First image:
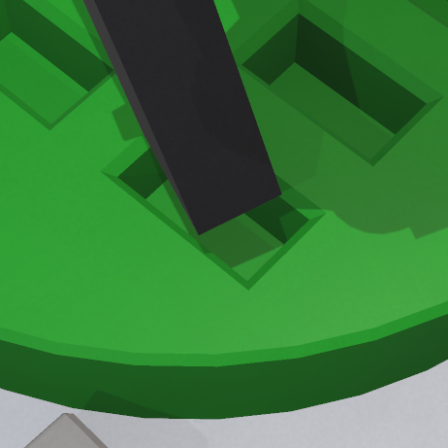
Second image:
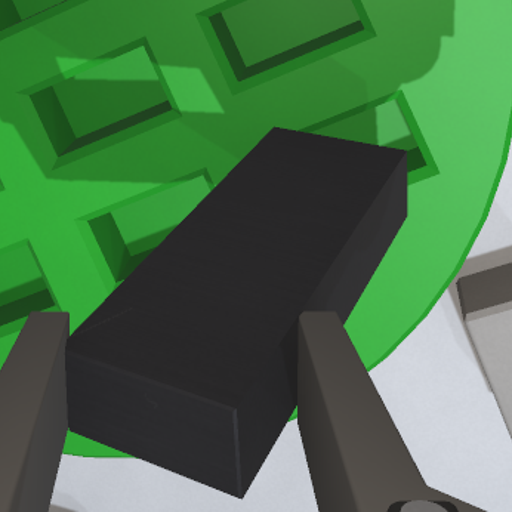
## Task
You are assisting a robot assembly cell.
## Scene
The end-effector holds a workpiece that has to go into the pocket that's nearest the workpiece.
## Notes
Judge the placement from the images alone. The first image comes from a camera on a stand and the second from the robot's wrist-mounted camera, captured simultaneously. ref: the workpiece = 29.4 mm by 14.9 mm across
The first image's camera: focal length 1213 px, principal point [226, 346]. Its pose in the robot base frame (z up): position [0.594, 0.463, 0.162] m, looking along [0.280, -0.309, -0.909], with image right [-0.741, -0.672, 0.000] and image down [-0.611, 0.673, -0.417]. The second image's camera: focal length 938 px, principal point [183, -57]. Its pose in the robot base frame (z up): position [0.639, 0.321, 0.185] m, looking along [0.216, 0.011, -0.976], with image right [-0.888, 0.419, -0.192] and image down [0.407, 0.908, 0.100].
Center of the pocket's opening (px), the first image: [212, 191]
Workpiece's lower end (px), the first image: [209, 164]
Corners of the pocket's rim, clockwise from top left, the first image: [116, 170], [179, 113], [310, 213], [247, 275]
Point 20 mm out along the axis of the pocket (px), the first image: [211, 124]
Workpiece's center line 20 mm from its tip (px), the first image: [172, 72]
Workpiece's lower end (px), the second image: [339, 169]
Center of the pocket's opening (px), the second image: [346, 160]
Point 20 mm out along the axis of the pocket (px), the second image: [344, 192]
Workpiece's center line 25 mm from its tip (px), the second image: [293, 229]
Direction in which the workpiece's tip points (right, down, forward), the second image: [0.49, -0.26, 0.83]
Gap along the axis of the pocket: 7 mm
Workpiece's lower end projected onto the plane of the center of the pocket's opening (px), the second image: [340, 158]
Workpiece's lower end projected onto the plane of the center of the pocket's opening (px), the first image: [210, 185]
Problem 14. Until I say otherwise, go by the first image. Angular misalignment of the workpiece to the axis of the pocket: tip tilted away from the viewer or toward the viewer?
Toward
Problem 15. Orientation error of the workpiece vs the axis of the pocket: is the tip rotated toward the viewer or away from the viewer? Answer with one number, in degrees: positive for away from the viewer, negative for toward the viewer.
-14
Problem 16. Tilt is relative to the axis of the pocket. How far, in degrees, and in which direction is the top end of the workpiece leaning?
16° to the left
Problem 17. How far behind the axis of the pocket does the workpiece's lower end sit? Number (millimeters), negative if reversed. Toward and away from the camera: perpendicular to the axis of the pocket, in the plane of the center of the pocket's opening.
1
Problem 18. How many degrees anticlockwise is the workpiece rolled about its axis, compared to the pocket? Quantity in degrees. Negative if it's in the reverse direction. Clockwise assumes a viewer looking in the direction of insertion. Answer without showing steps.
-25
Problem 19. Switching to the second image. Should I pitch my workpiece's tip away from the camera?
Yes.
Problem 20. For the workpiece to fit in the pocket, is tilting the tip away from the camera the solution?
Yes
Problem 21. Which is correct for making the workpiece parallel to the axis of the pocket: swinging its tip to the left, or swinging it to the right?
Left
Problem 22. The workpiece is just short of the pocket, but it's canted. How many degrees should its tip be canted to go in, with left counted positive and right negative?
+18°
